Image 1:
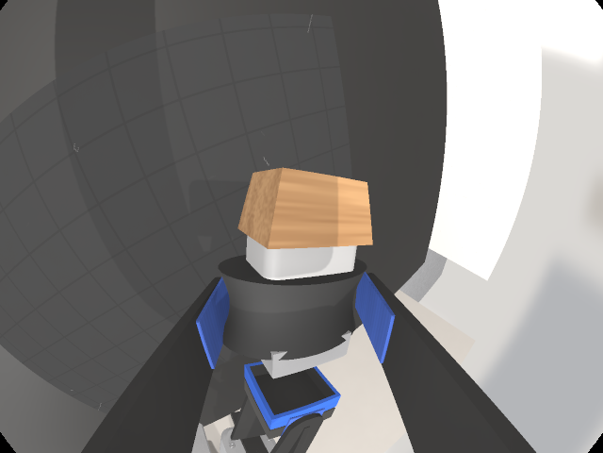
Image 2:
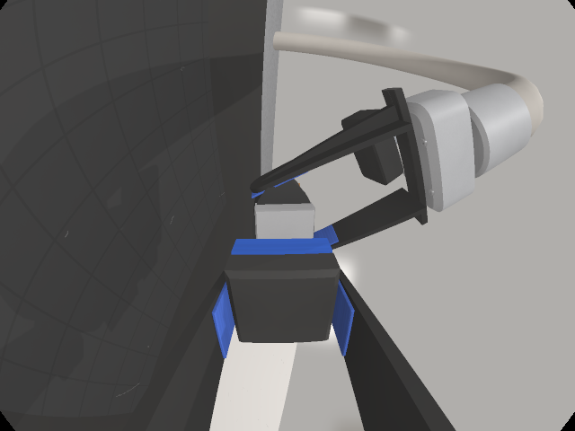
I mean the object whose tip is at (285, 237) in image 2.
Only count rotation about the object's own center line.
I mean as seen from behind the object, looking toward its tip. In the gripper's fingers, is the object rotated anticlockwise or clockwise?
anticlockwise
